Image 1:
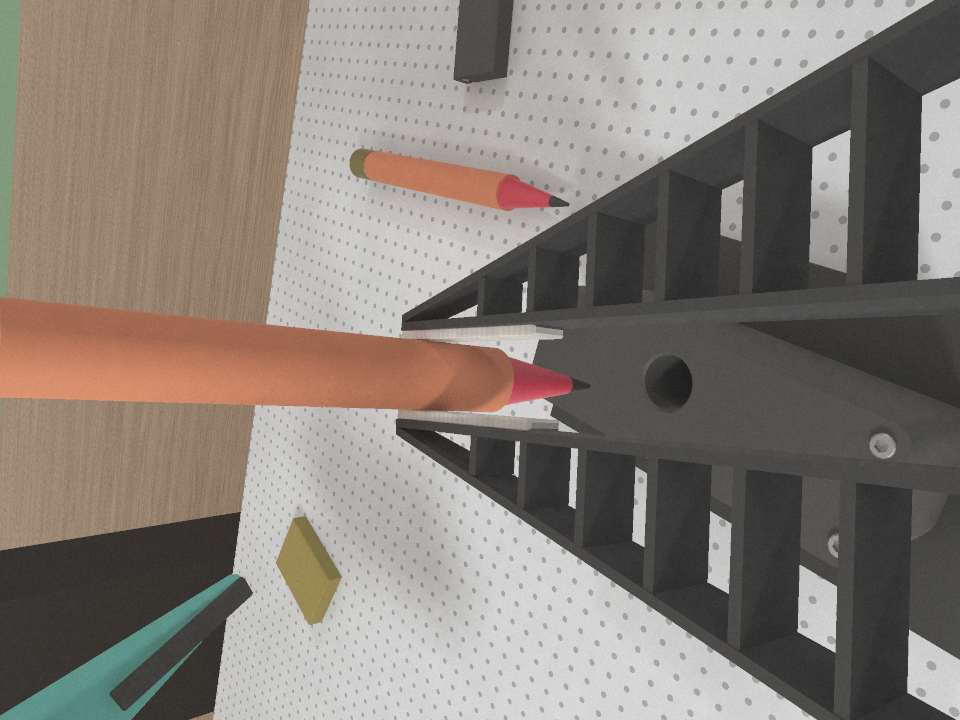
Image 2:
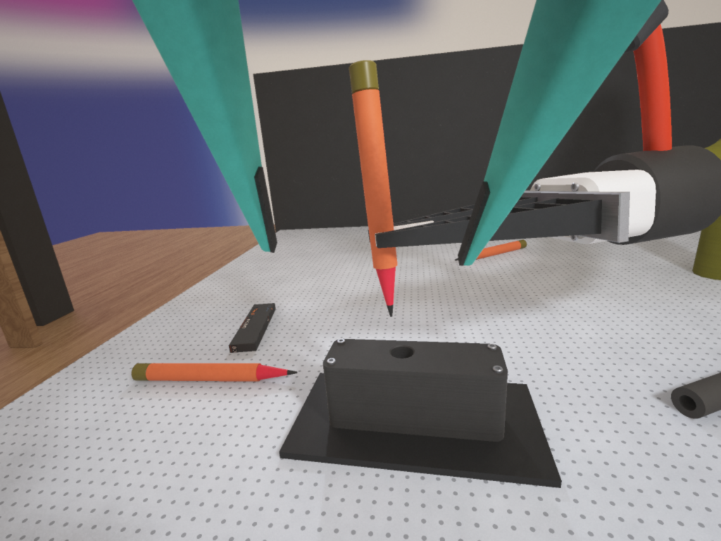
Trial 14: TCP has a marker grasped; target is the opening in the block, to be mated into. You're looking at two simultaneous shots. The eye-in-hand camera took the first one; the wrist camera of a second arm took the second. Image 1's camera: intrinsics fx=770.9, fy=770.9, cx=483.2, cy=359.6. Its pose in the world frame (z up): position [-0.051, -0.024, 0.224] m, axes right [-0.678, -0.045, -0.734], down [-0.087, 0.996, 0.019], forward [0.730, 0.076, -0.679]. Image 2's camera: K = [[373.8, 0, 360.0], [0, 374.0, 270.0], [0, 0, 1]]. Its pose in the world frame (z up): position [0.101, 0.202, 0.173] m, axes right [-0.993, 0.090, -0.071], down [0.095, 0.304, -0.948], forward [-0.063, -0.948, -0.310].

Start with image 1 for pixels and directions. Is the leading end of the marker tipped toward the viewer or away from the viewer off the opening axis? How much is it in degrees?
toward, 2°
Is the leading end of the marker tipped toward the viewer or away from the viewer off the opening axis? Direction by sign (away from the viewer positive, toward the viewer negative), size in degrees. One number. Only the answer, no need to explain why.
-2
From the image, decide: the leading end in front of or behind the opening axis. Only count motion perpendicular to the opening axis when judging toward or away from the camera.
behind
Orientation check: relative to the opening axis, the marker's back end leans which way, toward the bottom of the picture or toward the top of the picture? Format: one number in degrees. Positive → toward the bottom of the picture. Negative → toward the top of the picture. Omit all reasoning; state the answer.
-5
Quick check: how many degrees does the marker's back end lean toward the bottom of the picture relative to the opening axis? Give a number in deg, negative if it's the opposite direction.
-5
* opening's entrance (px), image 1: (666,382)
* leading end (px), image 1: (588,386)
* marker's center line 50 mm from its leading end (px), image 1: (425,375)
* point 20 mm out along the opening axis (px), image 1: (620,385)
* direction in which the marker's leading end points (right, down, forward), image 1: [0.76, 0.07, 0.65]
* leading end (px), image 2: (391,316)
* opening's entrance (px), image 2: (402,351)
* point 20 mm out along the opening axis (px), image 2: (400,322)
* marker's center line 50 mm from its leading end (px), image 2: (381,235)
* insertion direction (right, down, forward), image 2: [0.07, 0.95, 0.31]
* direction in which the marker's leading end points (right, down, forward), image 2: [0.13, 0.96, 0.23]
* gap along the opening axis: 25.3 mm
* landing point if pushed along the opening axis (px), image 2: (393,353)
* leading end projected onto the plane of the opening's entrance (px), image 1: (648,382)
